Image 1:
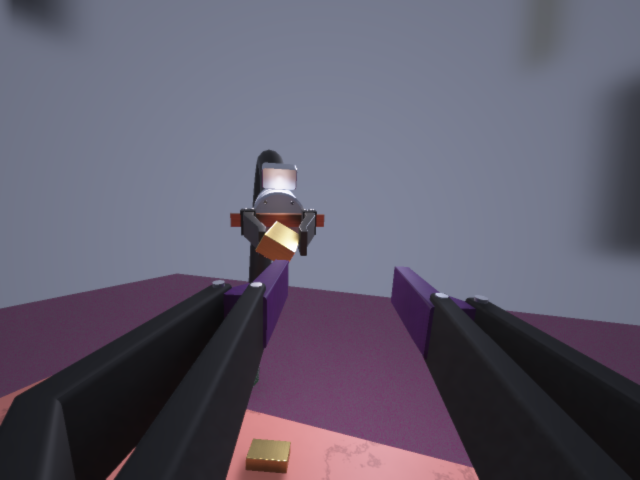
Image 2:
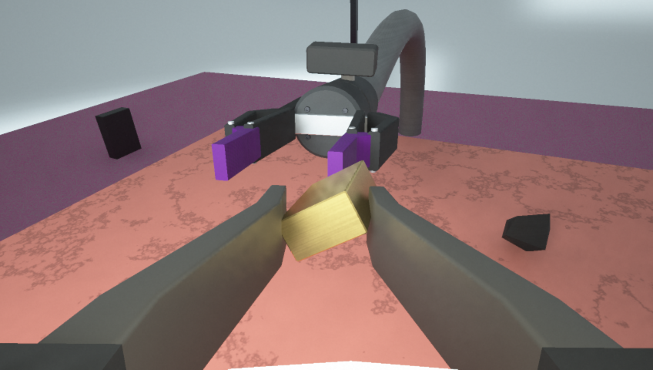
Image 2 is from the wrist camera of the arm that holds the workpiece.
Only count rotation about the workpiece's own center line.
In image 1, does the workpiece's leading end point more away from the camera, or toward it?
Toward
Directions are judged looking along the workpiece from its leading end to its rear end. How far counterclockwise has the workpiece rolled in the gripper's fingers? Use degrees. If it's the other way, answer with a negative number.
-29
